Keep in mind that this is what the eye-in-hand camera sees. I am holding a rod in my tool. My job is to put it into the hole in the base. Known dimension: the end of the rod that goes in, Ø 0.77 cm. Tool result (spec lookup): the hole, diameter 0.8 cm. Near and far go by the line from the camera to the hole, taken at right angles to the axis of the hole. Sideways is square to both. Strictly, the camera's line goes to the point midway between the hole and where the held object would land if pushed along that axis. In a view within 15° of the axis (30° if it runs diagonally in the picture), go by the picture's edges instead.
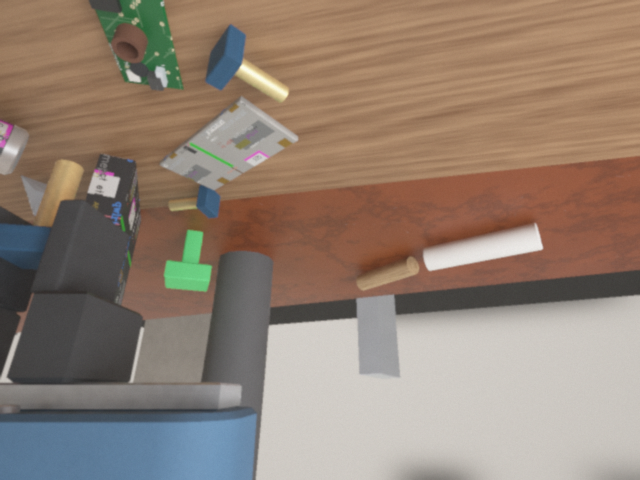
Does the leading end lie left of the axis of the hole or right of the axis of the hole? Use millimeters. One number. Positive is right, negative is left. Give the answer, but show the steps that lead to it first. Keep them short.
Leading end at (69, 166), hole at (127, 50)
Gap along the axis ≈ 56.4 mm
Pushed straight in, it lands at (111, 47)
Its miss has a component of 16.2 px left
Scale that way ≈ 3.14 px/mm
Offset = 16.2 / 3.14 = 5.2 mm
Answer: -5.2
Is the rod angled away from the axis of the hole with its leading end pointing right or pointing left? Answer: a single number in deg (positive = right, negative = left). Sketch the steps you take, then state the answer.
Leading end at (69, 166)
30 mm back along its center line: (40, 251)
If it were straight, that would be at (40, 251)
The difference has a component of 0.0 px right
At about 4.26 px/mm, that's 0.0 / 4.26 = 0.0 mm
Its back end leans asin(0.0 / 30) = 0° that way
Answer: 0
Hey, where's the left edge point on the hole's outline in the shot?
(116, 44)
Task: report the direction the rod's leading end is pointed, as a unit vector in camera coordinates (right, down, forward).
[0.00, -0.91, 0.41]
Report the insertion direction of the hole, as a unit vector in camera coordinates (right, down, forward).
[0.00, -0.91, 0.41]
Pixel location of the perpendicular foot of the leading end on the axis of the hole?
(89, 169)
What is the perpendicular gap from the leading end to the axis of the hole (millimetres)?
5.6 mm
